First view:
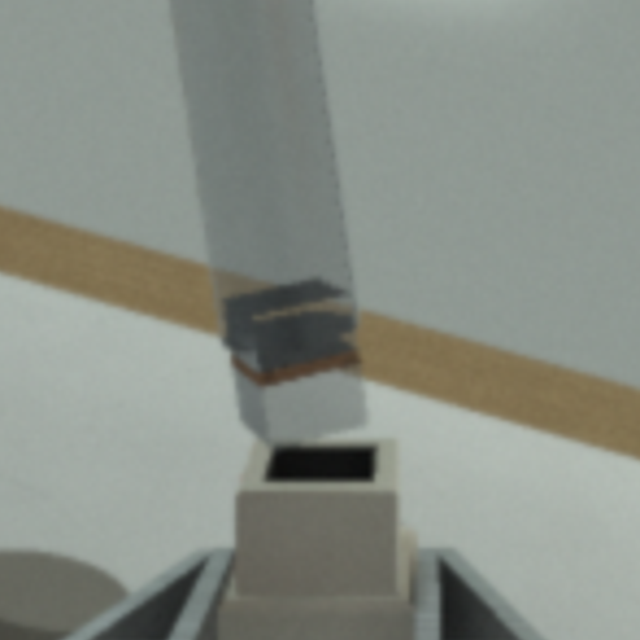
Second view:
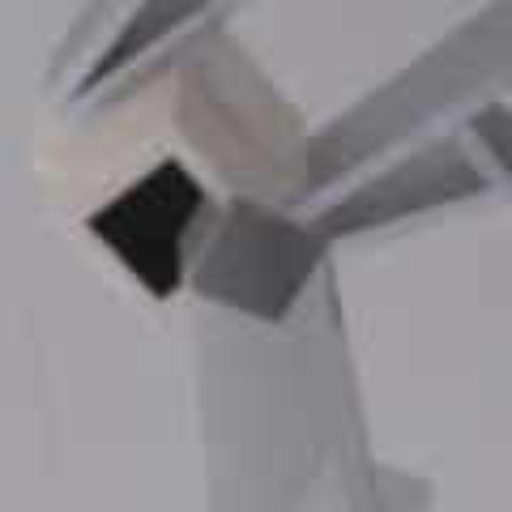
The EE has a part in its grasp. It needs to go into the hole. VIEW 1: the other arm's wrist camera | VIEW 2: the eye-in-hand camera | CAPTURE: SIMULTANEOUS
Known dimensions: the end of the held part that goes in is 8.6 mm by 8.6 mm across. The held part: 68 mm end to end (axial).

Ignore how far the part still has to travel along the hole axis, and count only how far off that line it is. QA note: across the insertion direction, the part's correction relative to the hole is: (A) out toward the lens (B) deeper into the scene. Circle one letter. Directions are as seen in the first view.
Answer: B
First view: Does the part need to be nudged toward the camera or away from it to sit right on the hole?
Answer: Away from it
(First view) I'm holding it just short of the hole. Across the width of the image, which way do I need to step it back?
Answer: To the right.
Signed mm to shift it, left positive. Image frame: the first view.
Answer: -1.5 mm
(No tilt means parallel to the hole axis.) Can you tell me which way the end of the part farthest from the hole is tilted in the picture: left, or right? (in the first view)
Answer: Left
